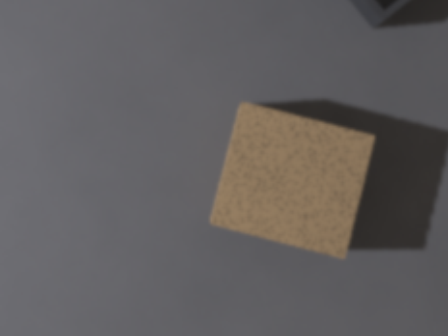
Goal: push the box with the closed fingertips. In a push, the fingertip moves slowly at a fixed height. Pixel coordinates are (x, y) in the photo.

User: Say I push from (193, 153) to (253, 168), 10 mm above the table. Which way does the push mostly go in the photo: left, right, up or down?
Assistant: right

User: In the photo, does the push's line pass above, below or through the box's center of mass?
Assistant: Through it

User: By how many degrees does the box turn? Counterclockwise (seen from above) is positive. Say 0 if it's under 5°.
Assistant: 0
